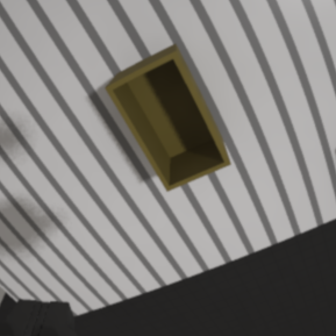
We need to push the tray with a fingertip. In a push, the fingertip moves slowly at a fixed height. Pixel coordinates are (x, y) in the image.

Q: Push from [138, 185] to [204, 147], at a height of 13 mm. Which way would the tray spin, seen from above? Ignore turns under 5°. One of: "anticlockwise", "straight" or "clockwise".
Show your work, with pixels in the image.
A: In the image, it goes mostly right.
The center of mass is at [171, 113].
The push's line passes below the center of mass.
Pushing right, below the center of mass, turns it counterclockwise.
Answer: anticlockwise
